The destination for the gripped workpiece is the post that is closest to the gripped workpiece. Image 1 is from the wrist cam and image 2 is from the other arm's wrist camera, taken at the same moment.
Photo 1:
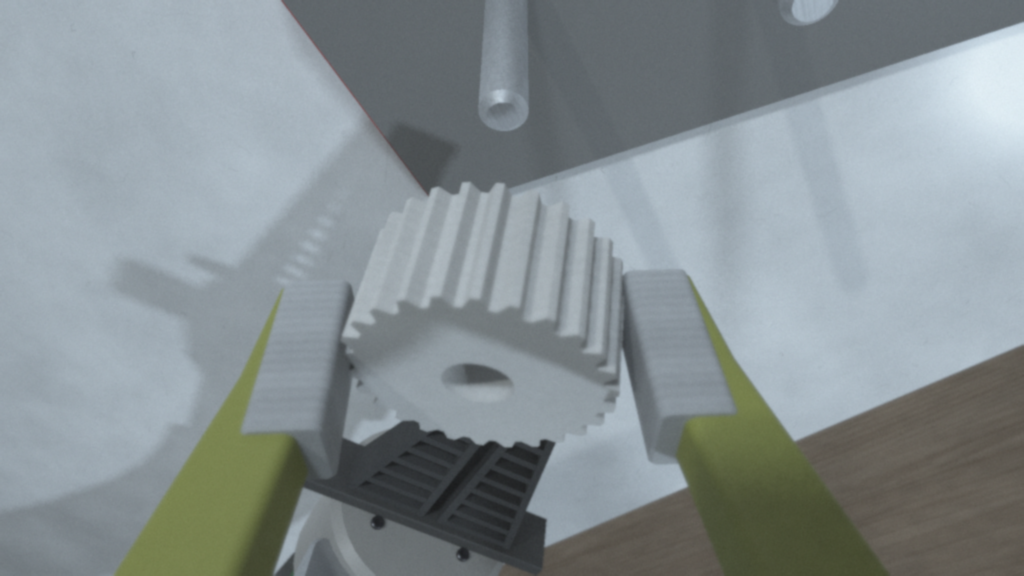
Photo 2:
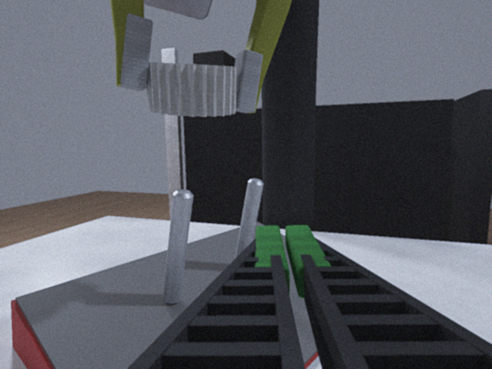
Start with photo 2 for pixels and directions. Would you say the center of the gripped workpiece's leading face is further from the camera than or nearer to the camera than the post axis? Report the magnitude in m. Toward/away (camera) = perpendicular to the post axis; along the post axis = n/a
0.0002 m nearer

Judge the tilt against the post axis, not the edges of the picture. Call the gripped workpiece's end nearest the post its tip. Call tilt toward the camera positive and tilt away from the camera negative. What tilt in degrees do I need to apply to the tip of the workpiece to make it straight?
+1.7°

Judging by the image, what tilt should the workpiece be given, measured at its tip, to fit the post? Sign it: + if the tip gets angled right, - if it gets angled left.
-7.4°

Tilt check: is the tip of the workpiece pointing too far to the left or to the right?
right
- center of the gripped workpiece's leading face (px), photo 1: (499, 275)
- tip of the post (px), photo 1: (503, 116)
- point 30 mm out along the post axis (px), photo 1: (500, 221)
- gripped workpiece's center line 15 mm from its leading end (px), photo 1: (484, 349)
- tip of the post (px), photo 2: (183, 191)
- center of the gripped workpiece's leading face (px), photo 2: (193, 110)
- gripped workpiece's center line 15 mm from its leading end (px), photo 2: (192, 78)
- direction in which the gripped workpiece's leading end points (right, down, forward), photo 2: [-0.05, 0.94, 0.34]
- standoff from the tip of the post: 0.0422 m
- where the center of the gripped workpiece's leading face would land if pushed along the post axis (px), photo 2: (183, 191)
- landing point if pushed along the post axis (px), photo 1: (503, 117)

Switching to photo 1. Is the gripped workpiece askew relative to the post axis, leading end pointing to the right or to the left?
right

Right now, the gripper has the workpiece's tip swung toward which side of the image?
Right
